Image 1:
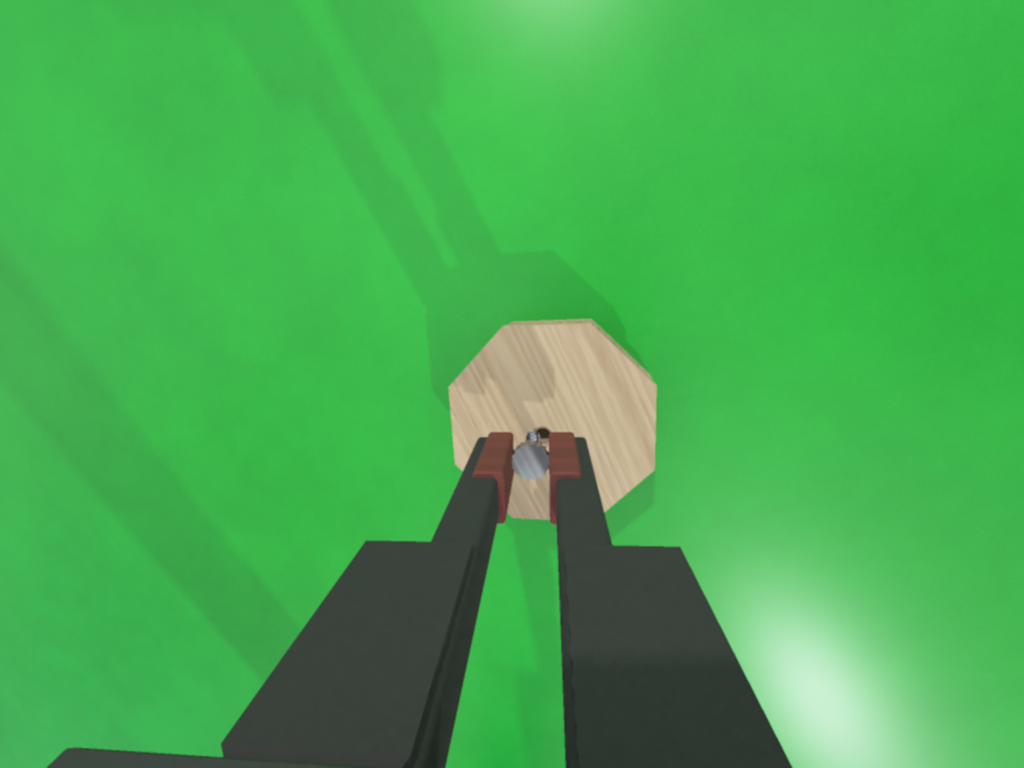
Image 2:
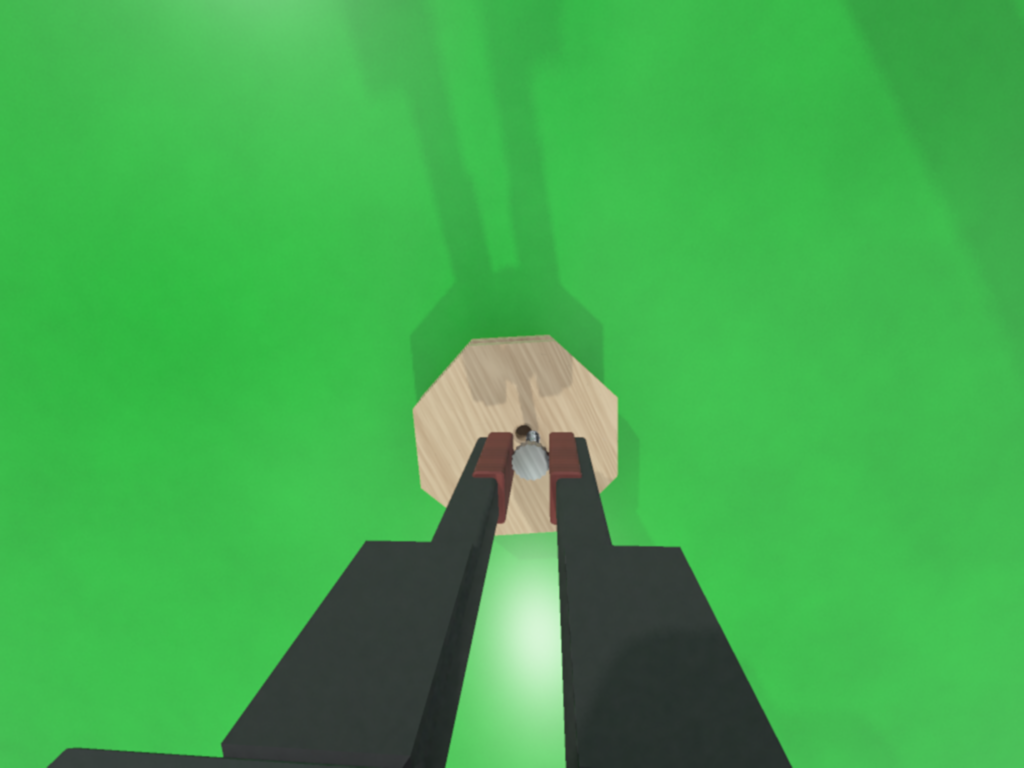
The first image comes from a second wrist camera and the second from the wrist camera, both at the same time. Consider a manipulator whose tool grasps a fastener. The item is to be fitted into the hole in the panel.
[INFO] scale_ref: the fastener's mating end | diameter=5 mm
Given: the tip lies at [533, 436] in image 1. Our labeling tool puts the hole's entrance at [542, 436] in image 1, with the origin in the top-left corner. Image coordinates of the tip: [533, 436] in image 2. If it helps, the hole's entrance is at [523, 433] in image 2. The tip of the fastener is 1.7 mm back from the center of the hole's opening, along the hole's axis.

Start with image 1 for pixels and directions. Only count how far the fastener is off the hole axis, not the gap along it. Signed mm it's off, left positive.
3.3 mm
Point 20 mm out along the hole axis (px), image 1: [534, 458]
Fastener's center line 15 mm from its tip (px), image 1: [531, 451]
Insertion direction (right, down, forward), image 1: [0.19, -0.22, 0.96]
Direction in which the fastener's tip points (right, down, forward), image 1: [0.08, -0.22, 0.97]
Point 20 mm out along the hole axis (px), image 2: [527, 454]
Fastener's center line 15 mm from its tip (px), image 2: [531, 452]
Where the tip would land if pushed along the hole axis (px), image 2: [532, 435]
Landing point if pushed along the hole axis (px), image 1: [533, 434]
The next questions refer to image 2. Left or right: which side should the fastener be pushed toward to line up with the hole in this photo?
left
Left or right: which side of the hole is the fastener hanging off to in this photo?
right
